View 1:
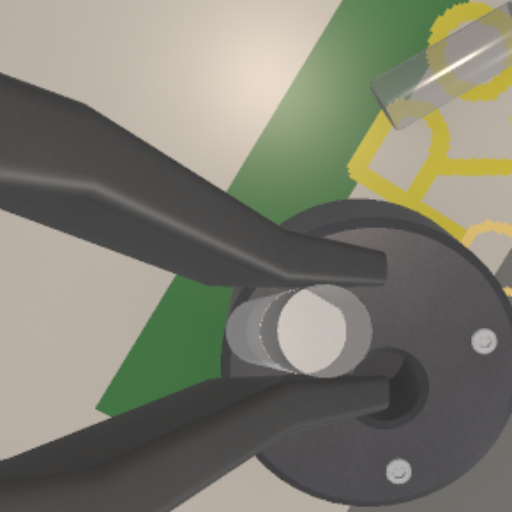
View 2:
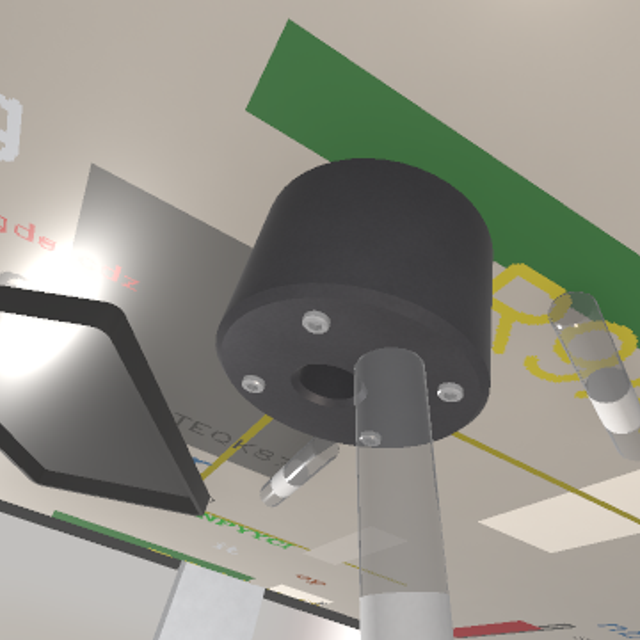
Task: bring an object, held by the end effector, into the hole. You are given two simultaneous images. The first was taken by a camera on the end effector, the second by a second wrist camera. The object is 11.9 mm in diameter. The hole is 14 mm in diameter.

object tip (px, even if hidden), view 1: (259, 331)
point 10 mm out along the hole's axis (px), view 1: (391, 401)
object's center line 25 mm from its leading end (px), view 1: (277, 331)
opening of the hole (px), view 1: (386, 388)
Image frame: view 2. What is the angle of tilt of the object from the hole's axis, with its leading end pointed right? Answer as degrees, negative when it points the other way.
-12.3
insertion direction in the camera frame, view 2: [0.18, -0.74, 0.65]
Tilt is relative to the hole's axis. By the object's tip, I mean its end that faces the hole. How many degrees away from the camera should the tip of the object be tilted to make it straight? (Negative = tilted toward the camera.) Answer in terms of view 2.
5.9°
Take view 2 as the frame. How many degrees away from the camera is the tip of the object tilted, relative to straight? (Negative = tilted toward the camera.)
-5.9°
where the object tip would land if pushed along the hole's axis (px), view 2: (395, 326)
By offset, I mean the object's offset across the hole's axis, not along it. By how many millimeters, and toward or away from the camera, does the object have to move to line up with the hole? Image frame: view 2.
25.1 mm away from the camera.
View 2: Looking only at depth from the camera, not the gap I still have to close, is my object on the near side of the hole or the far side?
It's on the near side.
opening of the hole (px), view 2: (328, 387)
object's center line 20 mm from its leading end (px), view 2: (396, 482)
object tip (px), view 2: (389, 362)
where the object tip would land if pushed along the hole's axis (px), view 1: (259, 323)
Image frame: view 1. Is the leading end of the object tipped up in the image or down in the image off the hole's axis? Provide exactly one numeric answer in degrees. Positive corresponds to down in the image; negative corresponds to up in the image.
11.1
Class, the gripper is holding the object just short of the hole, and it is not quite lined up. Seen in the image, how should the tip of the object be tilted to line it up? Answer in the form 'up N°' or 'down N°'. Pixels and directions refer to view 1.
up 11.1°
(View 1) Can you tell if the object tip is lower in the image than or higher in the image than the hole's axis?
higher
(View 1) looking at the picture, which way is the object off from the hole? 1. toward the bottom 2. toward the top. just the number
2
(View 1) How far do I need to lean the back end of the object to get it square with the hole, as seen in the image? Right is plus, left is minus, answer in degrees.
-7.8°
